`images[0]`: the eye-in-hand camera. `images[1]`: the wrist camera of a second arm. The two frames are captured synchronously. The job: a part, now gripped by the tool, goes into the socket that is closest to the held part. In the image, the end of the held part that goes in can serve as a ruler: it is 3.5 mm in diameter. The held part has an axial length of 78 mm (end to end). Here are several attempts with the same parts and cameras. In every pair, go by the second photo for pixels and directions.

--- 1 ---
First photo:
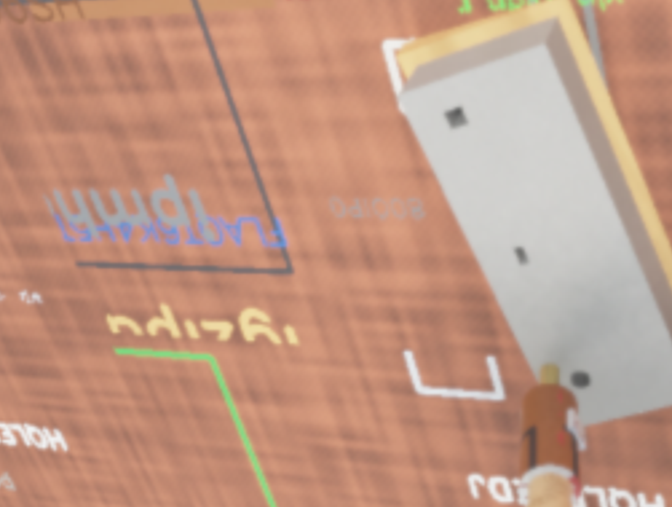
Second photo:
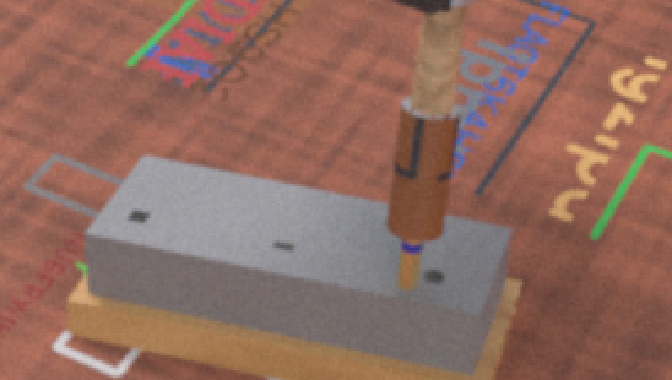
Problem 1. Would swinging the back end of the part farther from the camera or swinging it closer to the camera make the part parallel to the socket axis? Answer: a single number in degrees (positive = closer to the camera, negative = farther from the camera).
9
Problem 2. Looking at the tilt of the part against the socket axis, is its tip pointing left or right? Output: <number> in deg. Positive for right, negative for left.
-3
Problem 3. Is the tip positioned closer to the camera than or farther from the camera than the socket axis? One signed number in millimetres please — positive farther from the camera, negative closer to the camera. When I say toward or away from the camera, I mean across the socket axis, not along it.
-3.5
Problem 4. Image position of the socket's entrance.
(433, 276)
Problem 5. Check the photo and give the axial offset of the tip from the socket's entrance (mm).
0.4

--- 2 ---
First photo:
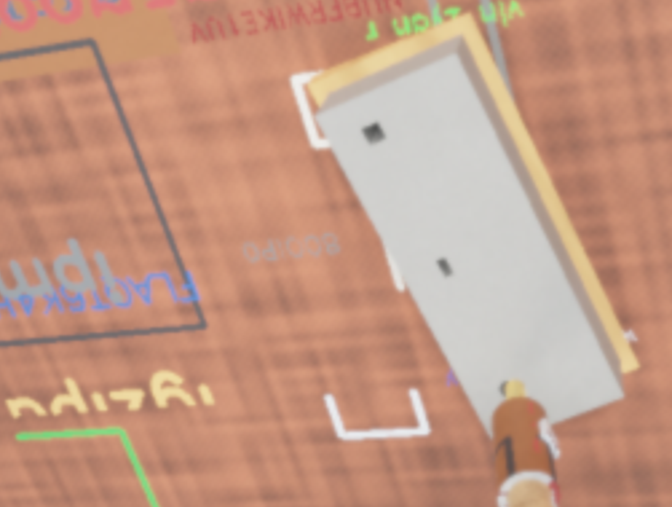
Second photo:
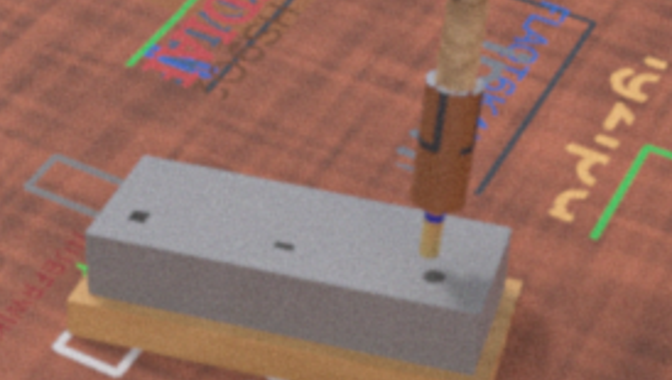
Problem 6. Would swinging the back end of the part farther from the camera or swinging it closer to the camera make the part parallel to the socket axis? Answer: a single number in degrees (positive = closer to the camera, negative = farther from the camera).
5
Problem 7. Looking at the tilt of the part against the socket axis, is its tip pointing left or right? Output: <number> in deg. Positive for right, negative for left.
-4
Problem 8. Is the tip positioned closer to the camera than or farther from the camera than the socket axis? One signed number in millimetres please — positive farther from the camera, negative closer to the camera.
2.1
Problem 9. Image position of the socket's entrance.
(433, 276)
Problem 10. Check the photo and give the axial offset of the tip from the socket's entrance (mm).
3.1

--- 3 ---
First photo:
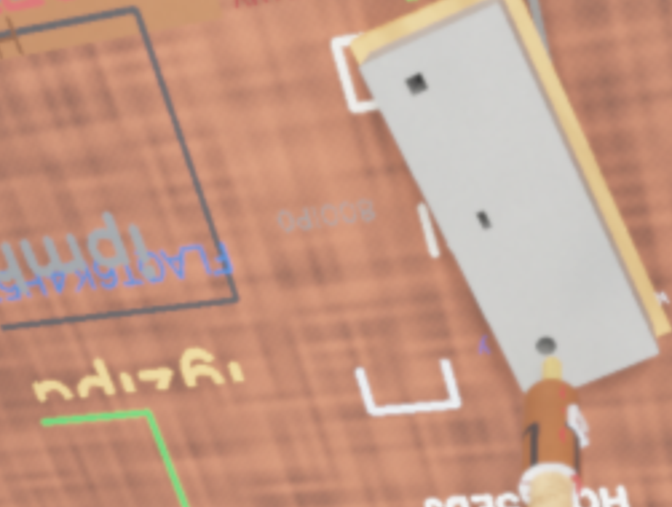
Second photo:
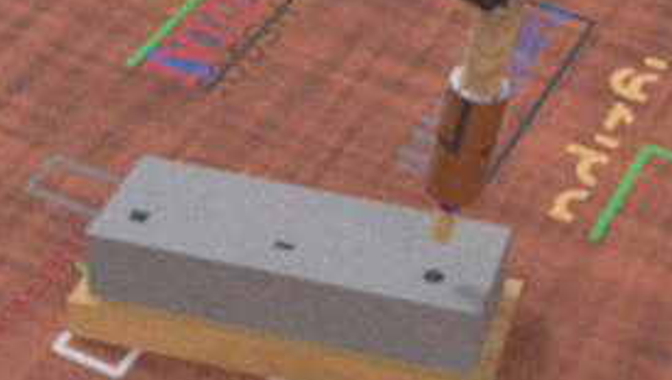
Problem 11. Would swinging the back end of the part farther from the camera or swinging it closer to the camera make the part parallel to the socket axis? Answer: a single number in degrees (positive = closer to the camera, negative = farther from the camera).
-6
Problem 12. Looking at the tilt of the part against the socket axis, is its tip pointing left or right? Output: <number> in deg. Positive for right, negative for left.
-7
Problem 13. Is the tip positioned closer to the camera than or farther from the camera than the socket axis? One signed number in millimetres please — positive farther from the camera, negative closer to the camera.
0.9
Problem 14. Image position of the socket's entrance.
(433, 276)
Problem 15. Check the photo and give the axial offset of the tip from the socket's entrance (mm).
7.7
